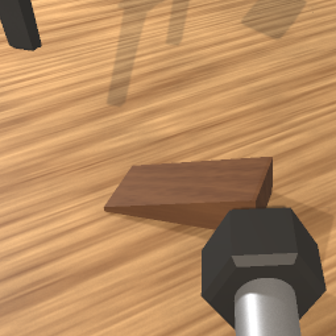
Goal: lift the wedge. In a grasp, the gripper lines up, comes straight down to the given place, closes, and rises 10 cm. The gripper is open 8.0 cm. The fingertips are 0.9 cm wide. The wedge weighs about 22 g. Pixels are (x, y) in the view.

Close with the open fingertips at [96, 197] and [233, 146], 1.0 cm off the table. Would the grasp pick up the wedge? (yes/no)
no
